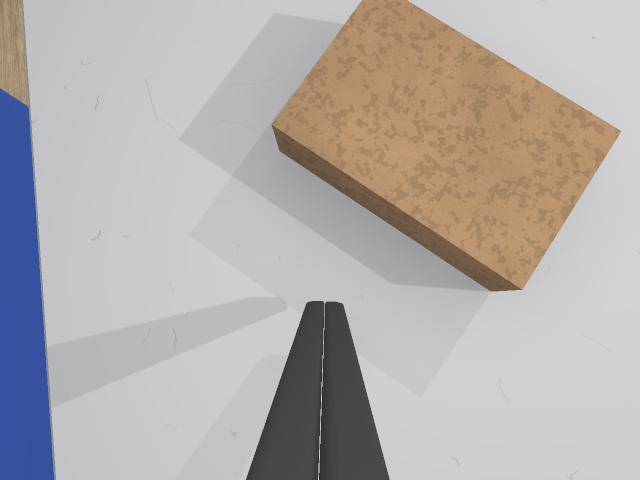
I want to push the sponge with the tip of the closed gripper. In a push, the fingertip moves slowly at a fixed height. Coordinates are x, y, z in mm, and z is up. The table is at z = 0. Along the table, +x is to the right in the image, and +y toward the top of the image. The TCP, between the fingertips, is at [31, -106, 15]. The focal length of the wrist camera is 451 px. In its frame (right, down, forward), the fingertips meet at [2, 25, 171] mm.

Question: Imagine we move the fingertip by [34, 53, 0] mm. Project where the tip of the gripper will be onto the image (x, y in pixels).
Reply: [410, 170]

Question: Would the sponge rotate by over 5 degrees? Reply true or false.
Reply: false

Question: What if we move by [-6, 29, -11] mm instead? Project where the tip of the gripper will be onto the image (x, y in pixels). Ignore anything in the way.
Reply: [310, 234]

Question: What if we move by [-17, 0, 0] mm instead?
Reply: [280, 305]
